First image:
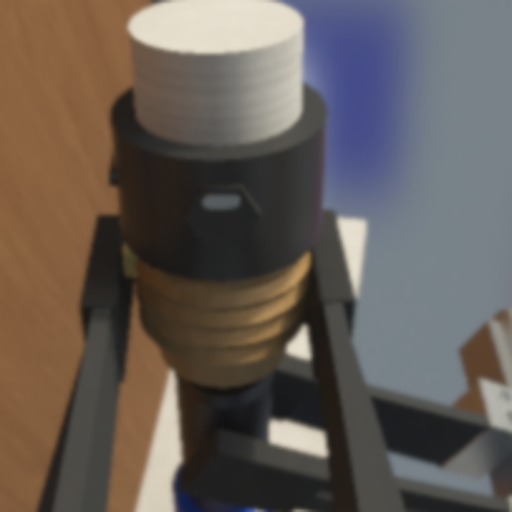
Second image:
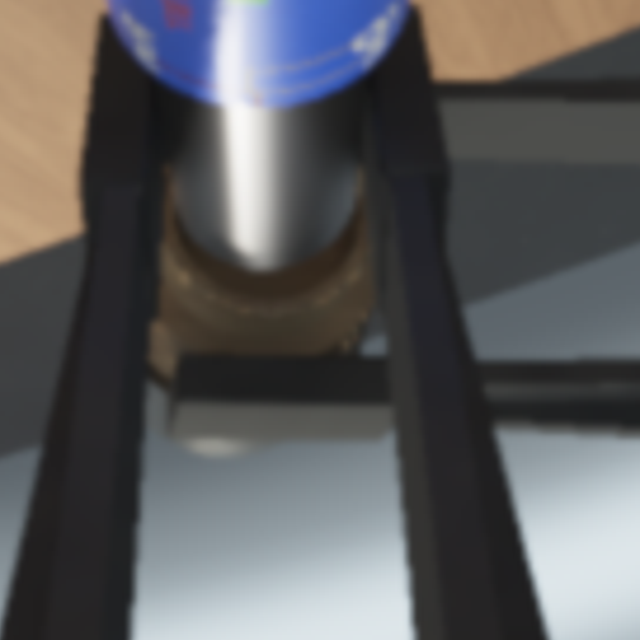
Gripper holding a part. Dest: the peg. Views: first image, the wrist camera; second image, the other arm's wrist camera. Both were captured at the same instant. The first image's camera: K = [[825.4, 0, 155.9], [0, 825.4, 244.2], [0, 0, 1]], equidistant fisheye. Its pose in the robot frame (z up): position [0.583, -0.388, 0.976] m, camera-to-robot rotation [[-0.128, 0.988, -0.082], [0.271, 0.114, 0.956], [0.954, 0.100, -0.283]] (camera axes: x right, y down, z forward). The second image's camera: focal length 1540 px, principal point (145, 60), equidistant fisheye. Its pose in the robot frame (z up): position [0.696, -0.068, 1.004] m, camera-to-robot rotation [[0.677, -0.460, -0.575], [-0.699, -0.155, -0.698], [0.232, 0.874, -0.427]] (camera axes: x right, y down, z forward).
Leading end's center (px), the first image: (223, 342)
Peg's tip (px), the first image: (223, 362)
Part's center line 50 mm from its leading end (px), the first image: (218, 129)
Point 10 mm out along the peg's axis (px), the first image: (223, 332)
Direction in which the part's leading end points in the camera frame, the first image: [0.06, 0.82, 0.57]
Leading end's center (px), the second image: (267, 211)
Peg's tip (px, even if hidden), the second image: (264, 188)
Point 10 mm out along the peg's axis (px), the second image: (265, 219)
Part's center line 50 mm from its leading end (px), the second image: (228, 331)
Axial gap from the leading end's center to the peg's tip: 7.3 mm
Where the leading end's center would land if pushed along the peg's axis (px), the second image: (267, 188)
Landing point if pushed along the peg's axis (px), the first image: (223, 364)
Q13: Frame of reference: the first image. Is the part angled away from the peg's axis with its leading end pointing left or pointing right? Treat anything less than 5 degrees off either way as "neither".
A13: neither
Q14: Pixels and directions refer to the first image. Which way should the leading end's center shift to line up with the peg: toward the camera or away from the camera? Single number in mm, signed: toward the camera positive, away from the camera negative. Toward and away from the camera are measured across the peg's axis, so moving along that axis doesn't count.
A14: -0.4
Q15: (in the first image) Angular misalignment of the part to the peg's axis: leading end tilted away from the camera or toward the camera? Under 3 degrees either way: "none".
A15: Toward
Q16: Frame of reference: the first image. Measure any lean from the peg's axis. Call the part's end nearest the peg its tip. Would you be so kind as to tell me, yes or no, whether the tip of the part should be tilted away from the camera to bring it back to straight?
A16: Yes
